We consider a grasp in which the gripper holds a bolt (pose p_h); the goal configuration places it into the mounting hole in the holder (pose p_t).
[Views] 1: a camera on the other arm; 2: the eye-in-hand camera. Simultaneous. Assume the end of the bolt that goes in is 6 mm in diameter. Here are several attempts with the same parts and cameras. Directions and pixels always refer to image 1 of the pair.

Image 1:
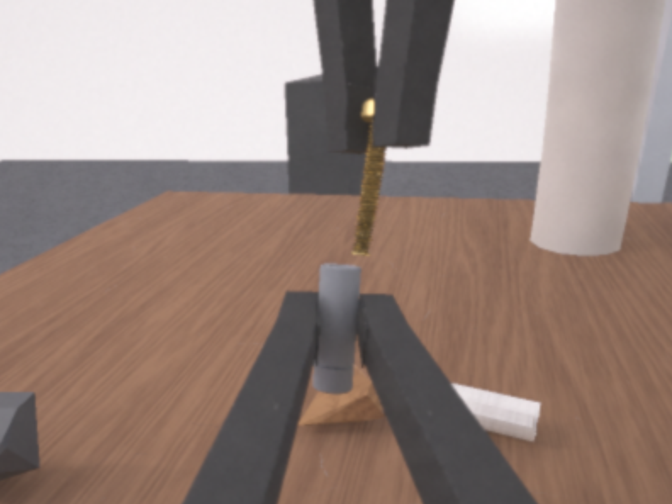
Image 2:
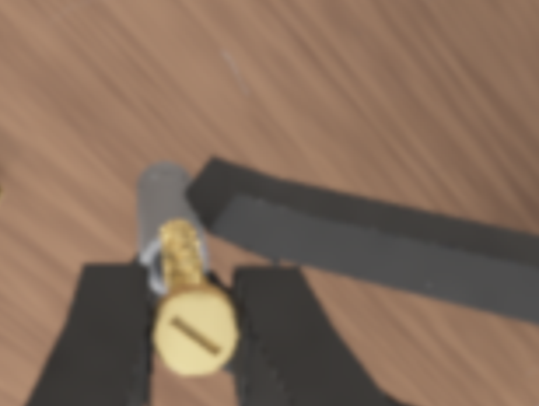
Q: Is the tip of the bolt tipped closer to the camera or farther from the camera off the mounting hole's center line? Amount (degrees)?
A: 4° closer
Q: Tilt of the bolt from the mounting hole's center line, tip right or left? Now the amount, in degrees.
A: 5° left
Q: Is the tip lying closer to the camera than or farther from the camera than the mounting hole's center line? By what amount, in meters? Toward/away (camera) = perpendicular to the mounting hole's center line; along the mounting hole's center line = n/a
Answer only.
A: 0.004 m farther
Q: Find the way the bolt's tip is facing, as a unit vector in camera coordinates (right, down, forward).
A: [-0.14, 0.99, 0.07]

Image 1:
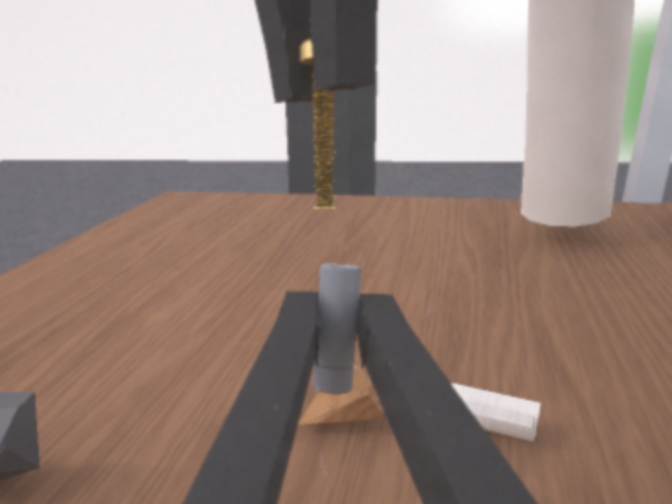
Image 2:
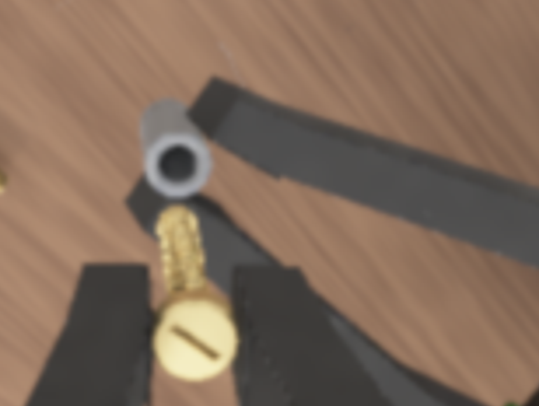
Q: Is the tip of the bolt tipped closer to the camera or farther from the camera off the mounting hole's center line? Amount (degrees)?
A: 3° farther
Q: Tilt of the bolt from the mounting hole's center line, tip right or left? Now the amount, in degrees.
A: 4° right
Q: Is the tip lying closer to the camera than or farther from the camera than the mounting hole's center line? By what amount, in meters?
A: 0.003 m closer
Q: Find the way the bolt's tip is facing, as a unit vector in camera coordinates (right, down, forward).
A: [0.03, 0.98, 0.18]

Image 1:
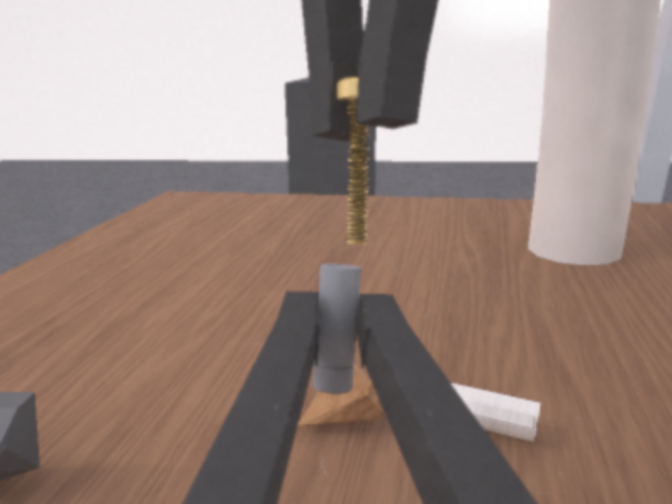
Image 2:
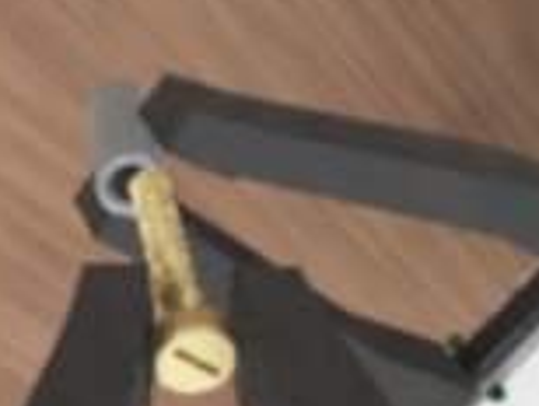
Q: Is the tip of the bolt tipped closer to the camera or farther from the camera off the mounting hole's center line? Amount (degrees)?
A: 7° farther
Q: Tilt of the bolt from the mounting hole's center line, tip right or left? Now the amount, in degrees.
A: 3° right
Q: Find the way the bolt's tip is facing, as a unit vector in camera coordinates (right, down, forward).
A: [0.02, 0.97, 0.25]

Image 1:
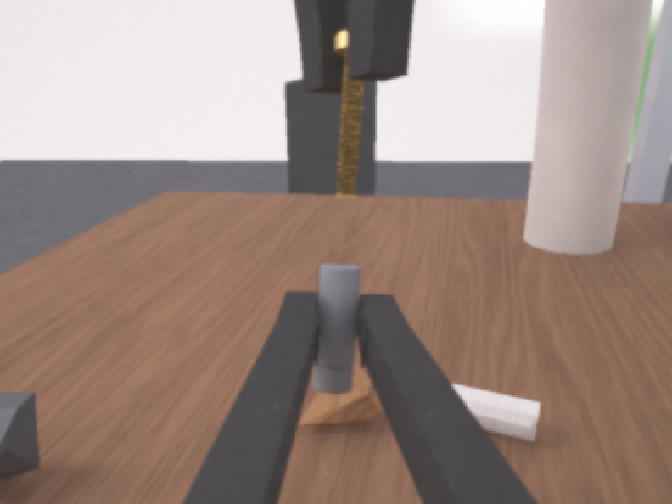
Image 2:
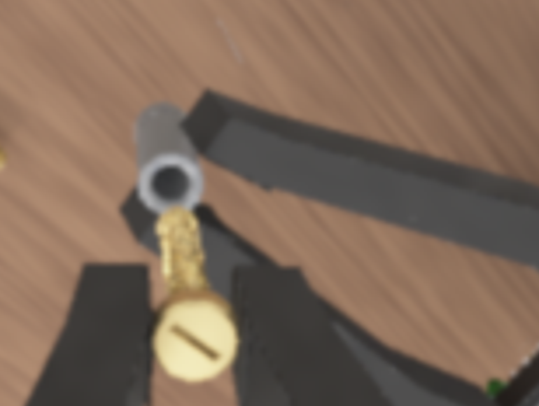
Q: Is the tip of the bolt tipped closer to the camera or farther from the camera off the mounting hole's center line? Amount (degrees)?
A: 0°
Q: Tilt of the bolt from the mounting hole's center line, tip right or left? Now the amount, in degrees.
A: 0°
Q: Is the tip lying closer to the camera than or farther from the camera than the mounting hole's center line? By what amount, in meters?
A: 0.000 m
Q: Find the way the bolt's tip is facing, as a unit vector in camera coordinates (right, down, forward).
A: [-0.05, 0.99, 0.13]
